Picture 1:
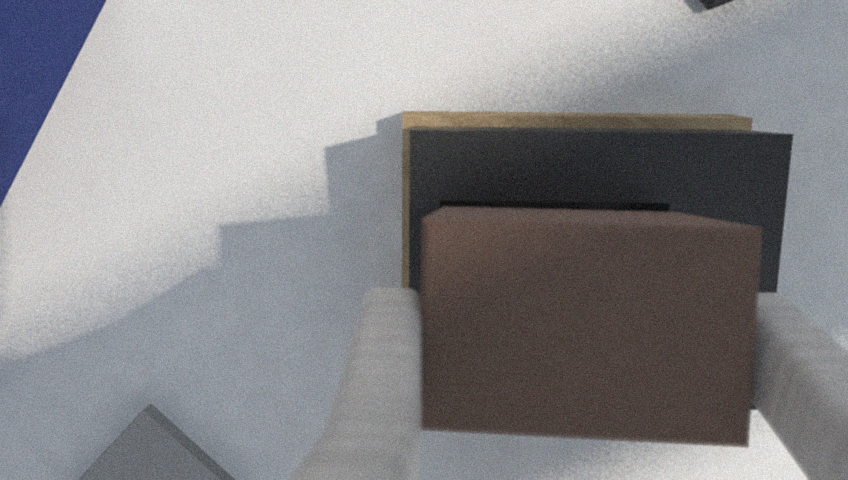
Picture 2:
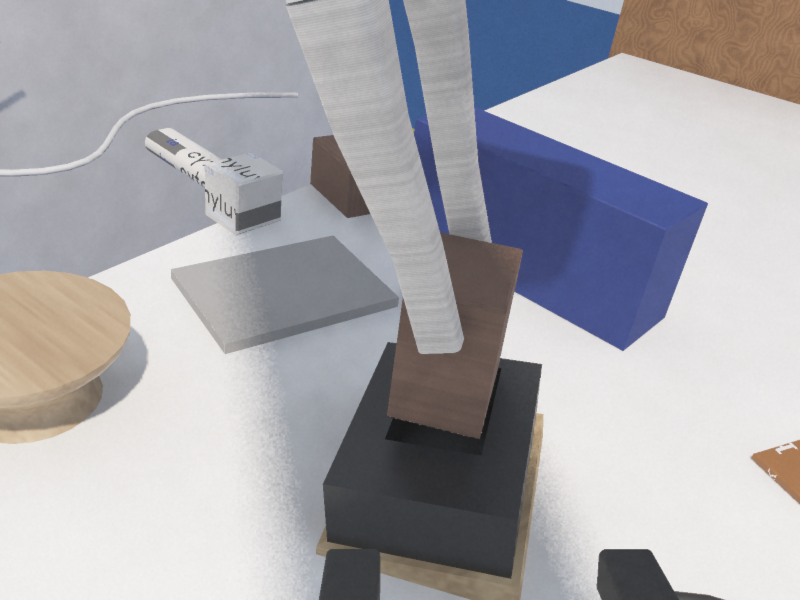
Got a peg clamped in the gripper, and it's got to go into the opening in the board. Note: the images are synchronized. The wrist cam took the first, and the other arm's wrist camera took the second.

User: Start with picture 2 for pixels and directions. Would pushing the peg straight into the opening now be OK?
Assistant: Not yet. Swing the peg's rear end 6° left and 3° toward the camera, pivoting on its leading end. Then push it straight in.

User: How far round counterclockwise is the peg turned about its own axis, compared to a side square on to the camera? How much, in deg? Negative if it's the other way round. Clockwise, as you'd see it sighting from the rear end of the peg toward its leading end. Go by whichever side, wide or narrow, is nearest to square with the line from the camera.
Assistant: -5
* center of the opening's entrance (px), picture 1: (550, 276)
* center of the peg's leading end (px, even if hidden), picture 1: (554, 283)
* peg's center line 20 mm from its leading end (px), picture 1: (565, 302)
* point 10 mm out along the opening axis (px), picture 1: (559, 290)
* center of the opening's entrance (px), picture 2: (446, 401)
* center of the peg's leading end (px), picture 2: (446, 389)
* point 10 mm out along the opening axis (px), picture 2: (447, 376)
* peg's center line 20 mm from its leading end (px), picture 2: (455, 335)
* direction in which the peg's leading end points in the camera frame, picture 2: [-0.11, 0.87, 0.48]
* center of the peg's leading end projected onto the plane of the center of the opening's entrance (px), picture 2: (445, 401)
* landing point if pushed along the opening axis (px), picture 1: (550, 277)

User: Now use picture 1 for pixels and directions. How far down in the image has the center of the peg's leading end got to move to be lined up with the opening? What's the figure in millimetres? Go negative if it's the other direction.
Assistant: -0.2
